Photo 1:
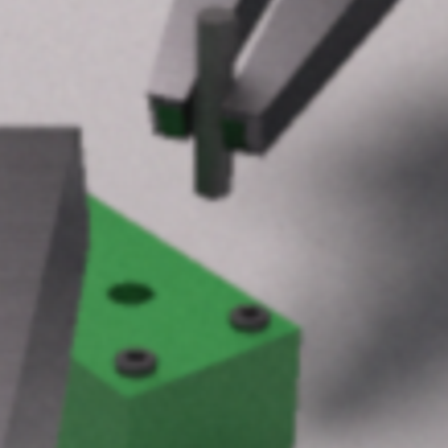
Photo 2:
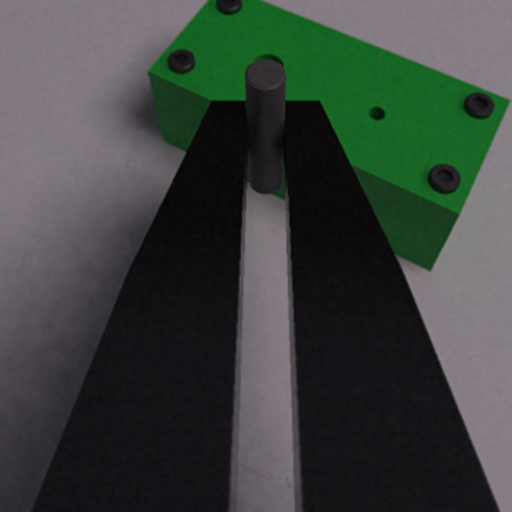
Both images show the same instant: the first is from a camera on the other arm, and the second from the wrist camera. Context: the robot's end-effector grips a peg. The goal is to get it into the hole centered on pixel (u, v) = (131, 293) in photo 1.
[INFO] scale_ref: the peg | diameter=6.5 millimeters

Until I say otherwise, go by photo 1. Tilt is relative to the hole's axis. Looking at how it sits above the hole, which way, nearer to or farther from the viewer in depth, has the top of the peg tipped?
Toward the viewer
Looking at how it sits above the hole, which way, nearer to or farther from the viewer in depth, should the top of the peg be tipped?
Away from the viewer
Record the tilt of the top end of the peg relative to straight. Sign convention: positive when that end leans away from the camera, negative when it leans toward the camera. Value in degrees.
-2°
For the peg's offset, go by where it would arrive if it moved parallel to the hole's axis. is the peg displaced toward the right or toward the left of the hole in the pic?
toward the right
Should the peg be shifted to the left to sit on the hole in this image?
Yes
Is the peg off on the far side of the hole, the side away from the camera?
Yes
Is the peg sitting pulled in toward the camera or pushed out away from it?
Pushed out away from the camera, 29.0 mm.
